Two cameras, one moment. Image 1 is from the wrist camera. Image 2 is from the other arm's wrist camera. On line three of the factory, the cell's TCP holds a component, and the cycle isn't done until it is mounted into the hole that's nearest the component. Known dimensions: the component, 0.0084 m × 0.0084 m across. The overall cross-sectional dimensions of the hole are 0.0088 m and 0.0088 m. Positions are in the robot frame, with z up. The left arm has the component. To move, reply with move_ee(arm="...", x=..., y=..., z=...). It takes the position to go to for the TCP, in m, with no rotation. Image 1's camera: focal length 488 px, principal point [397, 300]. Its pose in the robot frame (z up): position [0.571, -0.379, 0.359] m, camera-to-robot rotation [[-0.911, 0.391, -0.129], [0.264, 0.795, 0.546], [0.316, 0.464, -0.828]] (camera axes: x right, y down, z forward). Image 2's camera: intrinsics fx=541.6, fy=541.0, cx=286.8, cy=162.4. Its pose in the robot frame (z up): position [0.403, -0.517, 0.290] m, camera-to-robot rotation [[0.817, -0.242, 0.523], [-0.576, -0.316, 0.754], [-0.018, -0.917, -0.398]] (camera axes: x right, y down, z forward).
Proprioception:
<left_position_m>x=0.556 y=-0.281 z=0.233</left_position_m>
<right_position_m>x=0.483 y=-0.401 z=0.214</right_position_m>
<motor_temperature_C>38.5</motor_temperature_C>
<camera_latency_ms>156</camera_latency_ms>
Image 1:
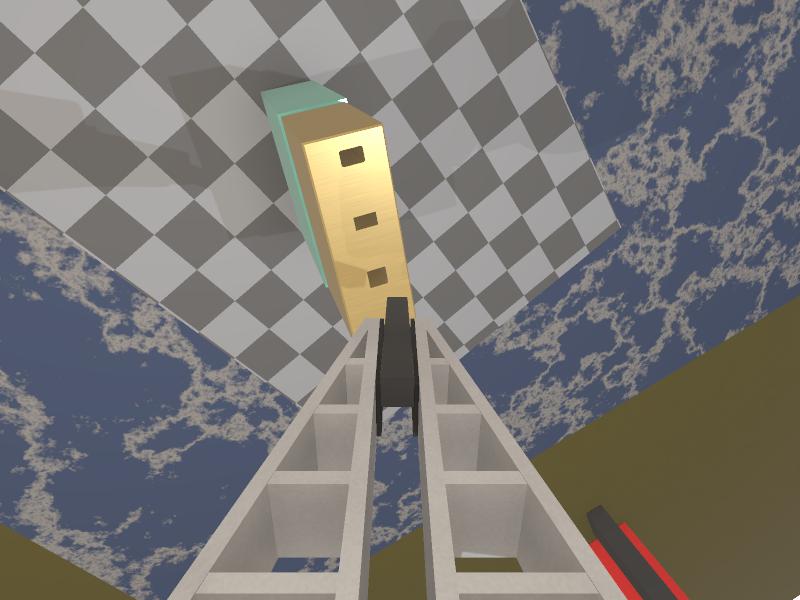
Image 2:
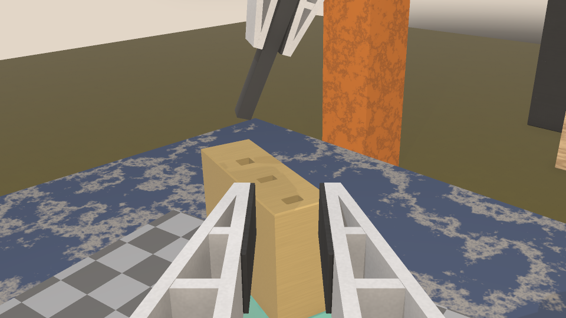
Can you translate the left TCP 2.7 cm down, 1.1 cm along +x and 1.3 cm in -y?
move_ee(arm="left", x=0.567, y=-0.294, z=0.206)

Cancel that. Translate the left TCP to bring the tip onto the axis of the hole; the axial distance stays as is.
move_ee(arm="left", x=0.556, y=-0.281, z=0.233)
